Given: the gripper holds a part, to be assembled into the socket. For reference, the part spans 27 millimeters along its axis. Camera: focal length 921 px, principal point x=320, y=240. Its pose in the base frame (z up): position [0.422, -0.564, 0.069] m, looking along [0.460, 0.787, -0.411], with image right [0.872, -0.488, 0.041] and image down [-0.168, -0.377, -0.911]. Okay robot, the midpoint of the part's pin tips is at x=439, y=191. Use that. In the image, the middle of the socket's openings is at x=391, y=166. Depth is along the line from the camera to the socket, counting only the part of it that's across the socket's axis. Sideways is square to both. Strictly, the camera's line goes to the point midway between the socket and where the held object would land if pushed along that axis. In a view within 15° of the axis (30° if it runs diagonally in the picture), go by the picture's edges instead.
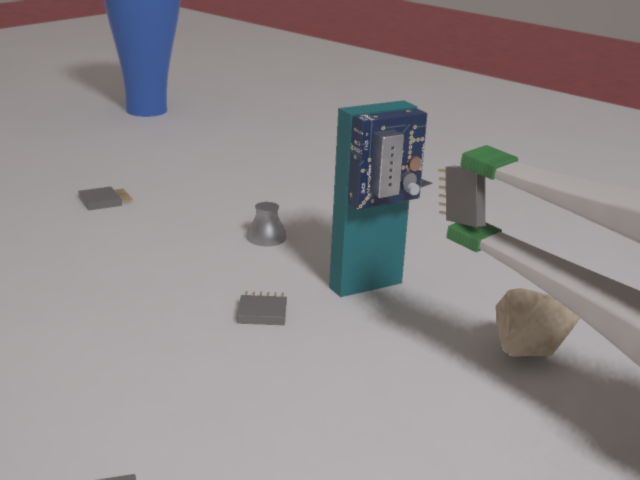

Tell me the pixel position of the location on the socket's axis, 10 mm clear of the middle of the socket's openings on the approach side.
x=404, y=173

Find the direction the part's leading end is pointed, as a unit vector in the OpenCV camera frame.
[-0.47, -0.15, 0.87]

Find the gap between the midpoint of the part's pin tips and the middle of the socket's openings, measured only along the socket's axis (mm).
39

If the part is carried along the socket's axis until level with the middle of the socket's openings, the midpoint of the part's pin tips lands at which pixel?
x=387, y=161

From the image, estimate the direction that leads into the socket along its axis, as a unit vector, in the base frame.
[0.00, 1.00, 0.00]

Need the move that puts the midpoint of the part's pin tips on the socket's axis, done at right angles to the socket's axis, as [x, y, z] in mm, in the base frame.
[2.4, 0.0, -2.8]

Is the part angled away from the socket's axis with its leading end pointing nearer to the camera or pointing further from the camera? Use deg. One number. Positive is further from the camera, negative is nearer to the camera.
8

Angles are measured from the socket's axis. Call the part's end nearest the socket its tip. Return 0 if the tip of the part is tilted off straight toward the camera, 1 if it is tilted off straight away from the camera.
1

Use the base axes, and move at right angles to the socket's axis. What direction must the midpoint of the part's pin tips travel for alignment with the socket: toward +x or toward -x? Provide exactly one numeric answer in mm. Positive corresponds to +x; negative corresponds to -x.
2

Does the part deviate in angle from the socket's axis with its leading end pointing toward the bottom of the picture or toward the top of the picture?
Down

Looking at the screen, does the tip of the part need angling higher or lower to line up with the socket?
Higher

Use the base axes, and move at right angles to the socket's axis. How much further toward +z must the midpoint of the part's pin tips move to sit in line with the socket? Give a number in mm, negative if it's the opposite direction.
-3

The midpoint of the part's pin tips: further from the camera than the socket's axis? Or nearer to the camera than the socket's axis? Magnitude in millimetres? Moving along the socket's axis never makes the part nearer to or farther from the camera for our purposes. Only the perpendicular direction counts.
4 mm nearer

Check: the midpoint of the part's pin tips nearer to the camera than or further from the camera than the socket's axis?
Nearer

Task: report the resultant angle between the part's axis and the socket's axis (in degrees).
14
